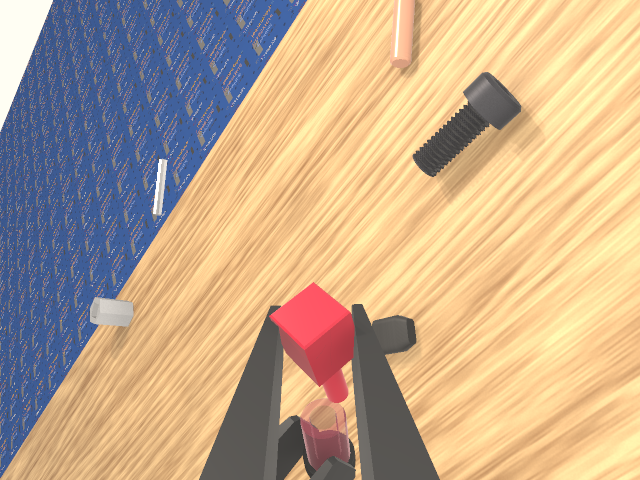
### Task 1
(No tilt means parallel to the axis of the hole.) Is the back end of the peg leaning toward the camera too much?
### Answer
Yes
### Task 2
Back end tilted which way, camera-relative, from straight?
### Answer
Toward the camera.
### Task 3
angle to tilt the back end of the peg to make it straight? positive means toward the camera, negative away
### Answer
-7°
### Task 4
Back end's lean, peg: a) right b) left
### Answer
b
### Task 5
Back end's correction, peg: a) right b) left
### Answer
a
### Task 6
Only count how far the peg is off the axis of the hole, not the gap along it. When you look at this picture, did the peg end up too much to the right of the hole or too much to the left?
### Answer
right
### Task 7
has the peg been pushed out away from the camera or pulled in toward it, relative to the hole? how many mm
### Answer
pushed out away from the camera, 0.9 mm
